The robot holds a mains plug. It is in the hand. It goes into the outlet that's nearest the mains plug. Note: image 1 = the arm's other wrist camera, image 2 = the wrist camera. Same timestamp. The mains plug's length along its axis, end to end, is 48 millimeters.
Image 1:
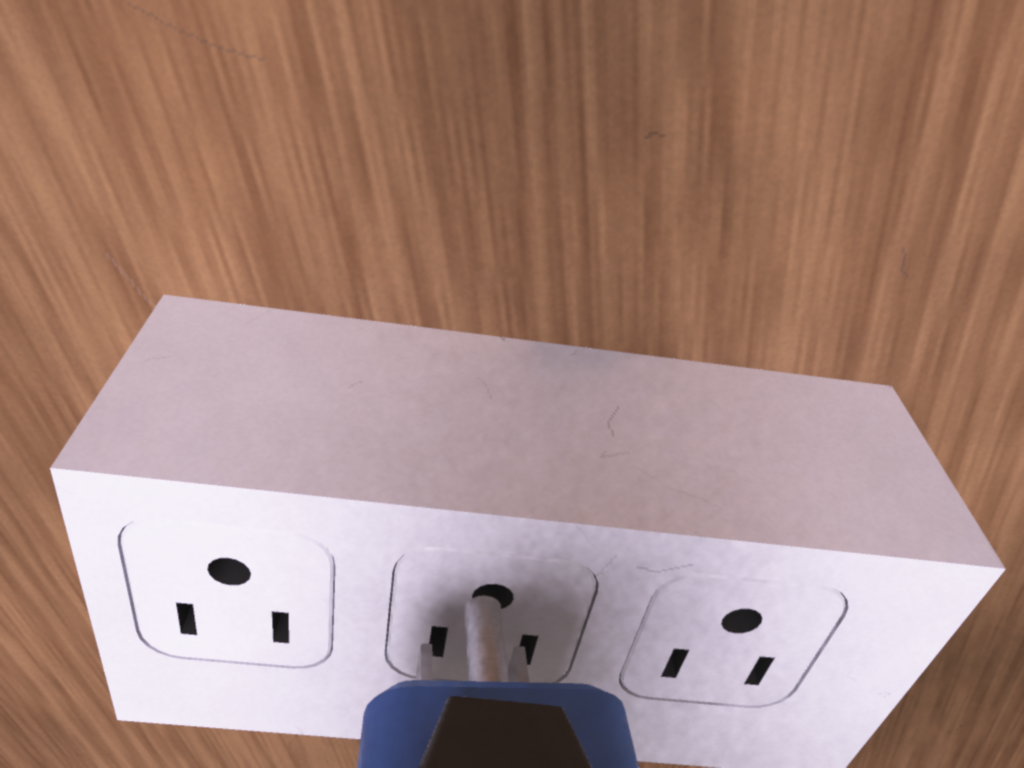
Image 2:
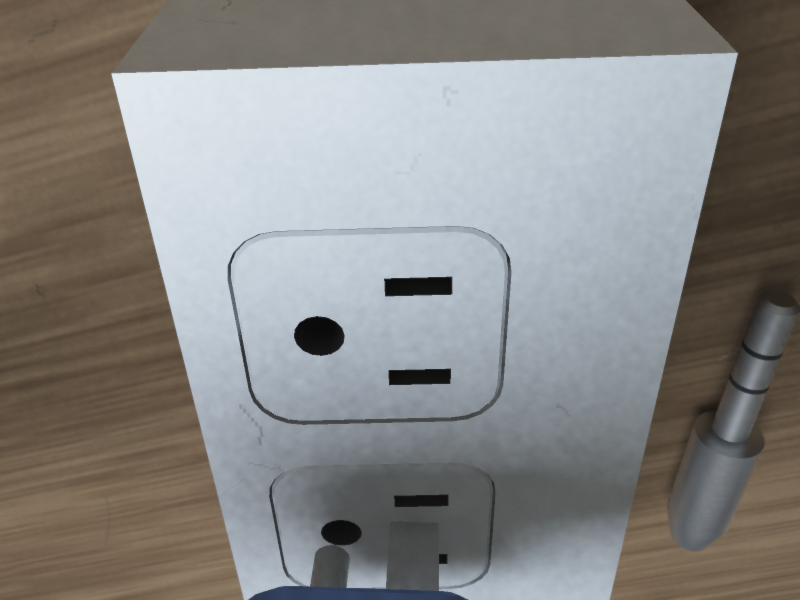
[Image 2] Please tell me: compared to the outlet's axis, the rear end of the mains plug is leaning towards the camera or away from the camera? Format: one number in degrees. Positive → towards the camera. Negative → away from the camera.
5
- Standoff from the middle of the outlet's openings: 2.6 mm
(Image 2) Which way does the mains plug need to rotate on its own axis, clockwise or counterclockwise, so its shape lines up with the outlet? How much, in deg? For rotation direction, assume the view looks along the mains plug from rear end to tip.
Counterclockwise, 1°
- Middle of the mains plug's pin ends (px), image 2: (375, 556)
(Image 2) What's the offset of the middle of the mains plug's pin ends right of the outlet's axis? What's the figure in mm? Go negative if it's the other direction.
-1.1
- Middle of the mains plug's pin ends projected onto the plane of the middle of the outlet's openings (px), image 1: (475, 617)
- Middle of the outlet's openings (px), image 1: (487, 624)
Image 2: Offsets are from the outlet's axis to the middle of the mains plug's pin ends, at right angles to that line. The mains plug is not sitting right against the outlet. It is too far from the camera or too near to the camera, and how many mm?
Too far from the camera, by 1.7 mm.
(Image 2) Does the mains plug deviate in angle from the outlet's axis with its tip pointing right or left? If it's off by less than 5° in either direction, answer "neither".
neither
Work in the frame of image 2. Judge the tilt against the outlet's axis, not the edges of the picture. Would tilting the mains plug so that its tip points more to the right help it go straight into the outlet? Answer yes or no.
no
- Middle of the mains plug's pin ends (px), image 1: (475, 633)
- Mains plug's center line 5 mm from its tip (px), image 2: (373, 586)
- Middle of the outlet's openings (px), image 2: (384, 532)
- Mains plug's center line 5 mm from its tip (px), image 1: (477, 665)
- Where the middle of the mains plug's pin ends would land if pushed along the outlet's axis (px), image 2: (376, 539)
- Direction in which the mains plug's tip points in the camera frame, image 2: [0.05, -0.54, 0.84]
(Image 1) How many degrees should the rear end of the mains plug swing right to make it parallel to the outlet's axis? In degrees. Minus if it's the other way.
-5
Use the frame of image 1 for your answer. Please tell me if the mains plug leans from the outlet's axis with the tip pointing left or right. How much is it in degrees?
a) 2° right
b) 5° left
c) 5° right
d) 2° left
b
